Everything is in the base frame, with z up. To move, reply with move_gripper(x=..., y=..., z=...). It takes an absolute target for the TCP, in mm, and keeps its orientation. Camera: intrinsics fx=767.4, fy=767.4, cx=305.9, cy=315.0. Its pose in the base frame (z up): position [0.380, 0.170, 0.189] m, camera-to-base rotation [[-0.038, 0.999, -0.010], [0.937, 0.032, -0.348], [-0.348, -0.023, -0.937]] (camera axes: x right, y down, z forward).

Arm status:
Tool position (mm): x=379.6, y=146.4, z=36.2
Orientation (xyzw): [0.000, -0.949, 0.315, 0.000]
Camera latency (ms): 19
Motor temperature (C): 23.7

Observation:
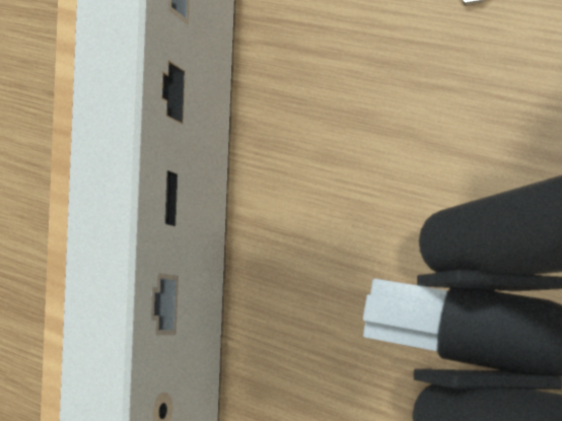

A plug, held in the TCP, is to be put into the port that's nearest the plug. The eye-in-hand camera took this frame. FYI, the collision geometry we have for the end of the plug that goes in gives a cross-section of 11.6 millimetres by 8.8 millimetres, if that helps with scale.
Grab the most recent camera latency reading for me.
19 ms
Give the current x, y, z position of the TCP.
x=379.6, y=146.4, z=36.2
